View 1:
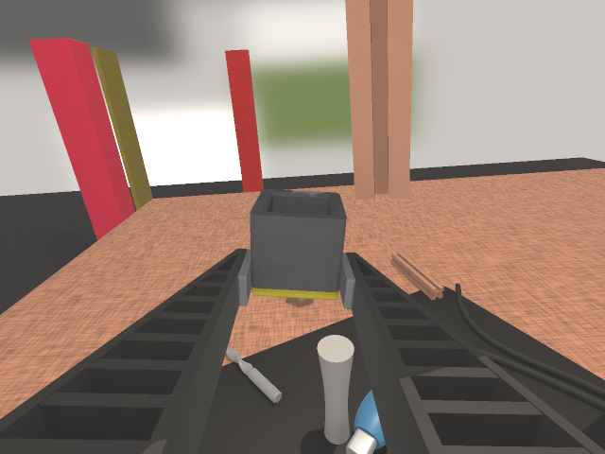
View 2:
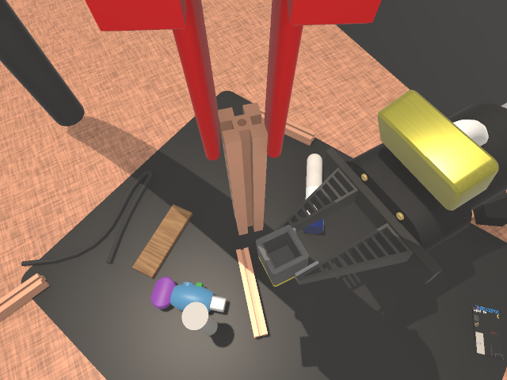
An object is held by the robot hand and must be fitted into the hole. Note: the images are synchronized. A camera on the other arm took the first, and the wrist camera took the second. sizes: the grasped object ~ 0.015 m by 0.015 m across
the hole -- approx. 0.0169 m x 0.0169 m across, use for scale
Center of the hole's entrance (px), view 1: (299, 202)
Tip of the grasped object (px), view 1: (381, 191)
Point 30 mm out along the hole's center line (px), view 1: (304, 84)
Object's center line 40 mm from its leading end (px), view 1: (379, 41)
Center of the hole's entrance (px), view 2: (281, 248)
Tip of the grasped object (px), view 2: (248, 221)
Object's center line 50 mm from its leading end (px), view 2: (246, 185)
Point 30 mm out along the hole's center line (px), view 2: (280, 225)
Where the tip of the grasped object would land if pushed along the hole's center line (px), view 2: (248, 222)
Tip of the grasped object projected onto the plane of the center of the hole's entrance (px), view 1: (380, 196)
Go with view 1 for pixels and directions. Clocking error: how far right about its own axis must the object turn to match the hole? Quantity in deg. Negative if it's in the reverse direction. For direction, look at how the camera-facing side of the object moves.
+11.9
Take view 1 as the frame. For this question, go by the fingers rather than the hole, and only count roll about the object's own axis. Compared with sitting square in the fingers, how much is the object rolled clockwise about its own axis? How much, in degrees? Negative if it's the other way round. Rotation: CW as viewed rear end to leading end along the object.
-10.8
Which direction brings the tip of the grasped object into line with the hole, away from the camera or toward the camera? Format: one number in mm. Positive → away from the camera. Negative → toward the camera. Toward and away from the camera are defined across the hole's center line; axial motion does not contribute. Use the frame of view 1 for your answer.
-13.2
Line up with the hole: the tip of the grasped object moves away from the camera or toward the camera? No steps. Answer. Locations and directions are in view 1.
Toward
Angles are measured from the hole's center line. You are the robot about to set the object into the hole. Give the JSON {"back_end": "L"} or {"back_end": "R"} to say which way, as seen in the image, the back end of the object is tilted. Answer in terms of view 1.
{"back_end": "L"}
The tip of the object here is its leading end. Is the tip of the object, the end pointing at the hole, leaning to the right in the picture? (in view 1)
Yes
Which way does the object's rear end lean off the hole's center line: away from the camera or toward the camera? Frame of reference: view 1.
Toward
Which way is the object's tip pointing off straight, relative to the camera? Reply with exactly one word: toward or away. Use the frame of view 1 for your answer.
away
